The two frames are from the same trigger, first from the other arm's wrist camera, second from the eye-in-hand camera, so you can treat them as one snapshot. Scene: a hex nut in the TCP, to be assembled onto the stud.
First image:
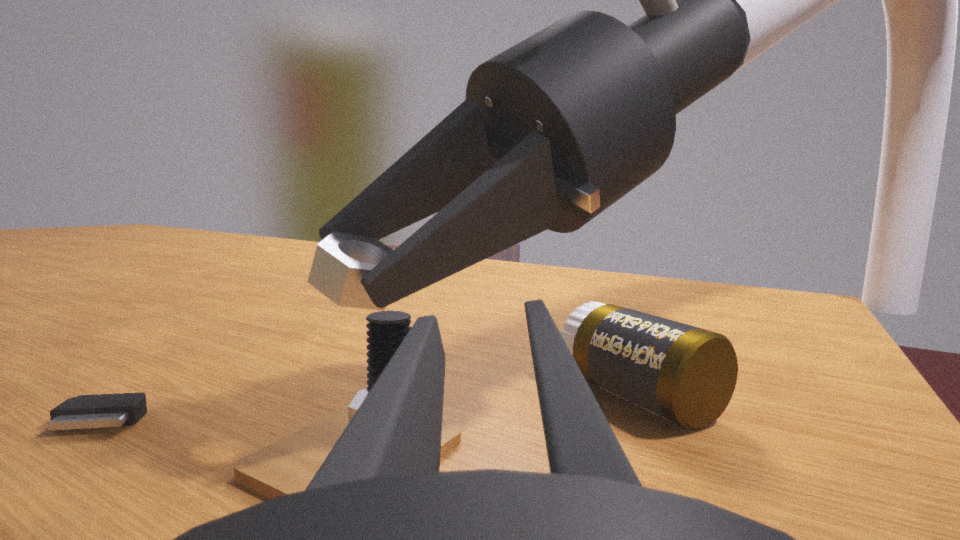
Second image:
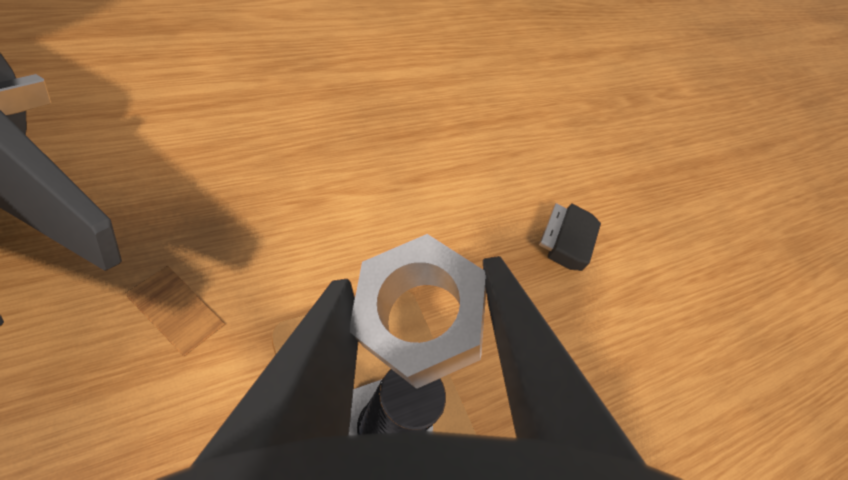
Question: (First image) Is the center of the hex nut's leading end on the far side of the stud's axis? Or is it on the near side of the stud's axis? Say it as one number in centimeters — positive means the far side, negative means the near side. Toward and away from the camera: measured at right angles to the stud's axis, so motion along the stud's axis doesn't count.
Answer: -0.65
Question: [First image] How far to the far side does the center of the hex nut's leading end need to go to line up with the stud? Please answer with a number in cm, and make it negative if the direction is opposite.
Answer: +0.65
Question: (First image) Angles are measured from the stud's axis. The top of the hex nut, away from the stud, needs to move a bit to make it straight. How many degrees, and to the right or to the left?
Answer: 16° to the left
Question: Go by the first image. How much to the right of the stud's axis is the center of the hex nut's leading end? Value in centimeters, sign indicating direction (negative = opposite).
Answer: -1.48
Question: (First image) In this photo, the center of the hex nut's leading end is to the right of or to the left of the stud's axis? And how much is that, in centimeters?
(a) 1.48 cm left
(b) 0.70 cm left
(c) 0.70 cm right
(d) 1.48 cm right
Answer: a
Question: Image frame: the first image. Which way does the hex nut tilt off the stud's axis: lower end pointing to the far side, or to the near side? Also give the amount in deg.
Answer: far side, 16°
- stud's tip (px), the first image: (388, 315)
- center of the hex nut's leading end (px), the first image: (352, 287)
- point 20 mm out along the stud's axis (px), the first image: (388, 270)
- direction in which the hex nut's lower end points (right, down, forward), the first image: [-0.35, 0.87, 0.35]
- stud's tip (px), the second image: (414, 393)
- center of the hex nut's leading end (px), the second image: (425, 320)
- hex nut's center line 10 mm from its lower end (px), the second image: (421, 309)
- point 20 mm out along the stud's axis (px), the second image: (433, 369)
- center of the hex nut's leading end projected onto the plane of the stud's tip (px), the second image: (413, 339)
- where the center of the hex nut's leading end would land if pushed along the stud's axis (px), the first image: (353, 320)
